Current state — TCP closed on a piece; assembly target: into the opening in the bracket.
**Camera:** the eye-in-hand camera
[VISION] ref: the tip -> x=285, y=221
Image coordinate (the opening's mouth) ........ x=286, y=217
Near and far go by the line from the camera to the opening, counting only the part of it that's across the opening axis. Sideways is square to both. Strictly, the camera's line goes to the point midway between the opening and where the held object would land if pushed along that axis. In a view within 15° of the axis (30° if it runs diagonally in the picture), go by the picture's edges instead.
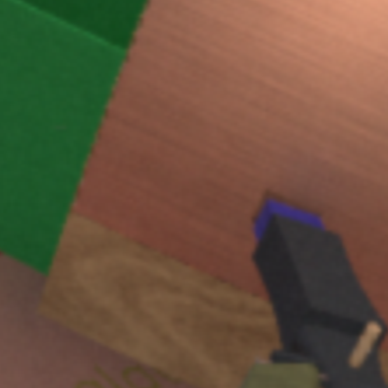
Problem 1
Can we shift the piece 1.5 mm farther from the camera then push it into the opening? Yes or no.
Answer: No. Swing the piece's rear end 20° left and 2° closer to the camera, pivoting on its tip. Then make that move, and guide it straight in.
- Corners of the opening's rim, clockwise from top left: x=266, y=188, x=322, y=213, x=306, y=245, x=251, y=221
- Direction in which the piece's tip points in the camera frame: [-0.30, -0.38, 0.87]
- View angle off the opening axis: 21°
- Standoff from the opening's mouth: 6.1 mm
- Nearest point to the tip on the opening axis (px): x=282, y=228
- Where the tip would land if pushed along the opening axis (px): x=289, y=210
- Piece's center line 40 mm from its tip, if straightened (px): x=249, y=321
